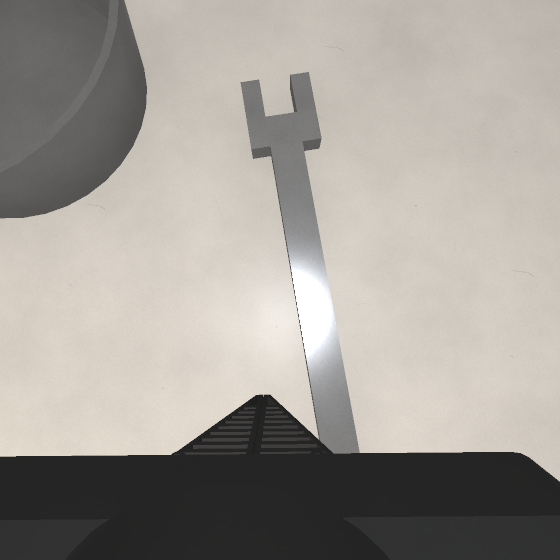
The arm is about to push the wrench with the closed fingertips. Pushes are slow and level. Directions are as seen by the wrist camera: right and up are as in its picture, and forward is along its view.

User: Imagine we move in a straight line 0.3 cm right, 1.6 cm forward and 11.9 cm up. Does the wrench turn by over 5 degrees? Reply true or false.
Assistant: false
